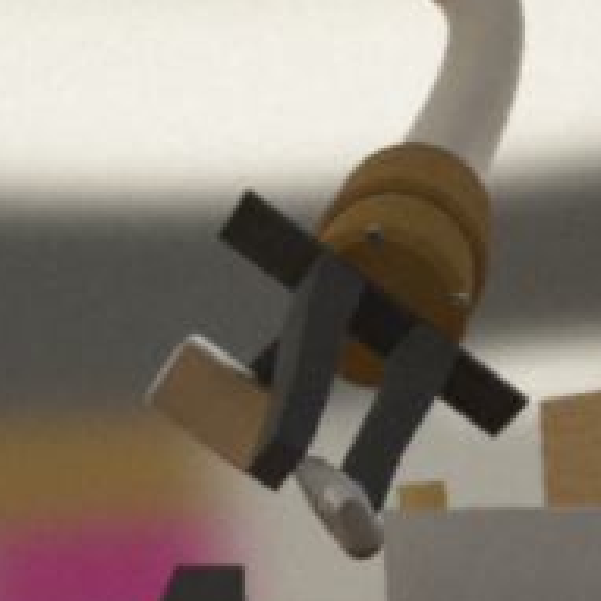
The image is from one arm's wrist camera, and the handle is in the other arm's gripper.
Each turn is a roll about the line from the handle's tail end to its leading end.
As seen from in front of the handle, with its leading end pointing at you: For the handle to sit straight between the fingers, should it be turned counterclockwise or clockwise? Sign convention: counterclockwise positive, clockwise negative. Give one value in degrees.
28.6

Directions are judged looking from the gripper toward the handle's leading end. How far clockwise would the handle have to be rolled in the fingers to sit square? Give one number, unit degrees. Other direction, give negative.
28.6

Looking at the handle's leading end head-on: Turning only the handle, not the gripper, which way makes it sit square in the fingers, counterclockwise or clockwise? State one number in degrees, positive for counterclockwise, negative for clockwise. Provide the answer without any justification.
28.6
